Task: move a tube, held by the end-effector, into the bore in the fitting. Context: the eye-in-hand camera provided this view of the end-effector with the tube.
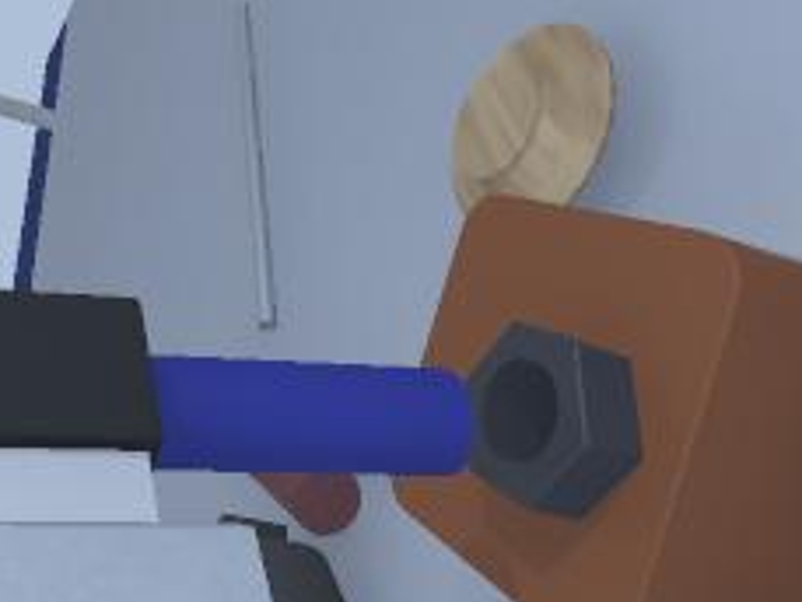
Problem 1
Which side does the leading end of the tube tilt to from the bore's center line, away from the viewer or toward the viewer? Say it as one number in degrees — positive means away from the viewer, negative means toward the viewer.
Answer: -4

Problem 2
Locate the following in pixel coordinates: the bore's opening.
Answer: [518, 410]

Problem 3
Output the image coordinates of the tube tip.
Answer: [443, 421]

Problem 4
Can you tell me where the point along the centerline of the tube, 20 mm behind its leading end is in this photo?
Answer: [304, 416]

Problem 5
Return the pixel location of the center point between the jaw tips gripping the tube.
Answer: [39, 382]

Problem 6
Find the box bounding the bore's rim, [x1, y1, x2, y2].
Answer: [481, 356, 558, 465]

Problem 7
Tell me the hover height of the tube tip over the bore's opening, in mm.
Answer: 12.2

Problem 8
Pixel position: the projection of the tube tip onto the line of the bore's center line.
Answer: [444, 392]

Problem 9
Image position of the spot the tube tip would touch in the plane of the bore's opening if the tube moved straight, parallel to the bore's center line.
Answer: [518, 438]
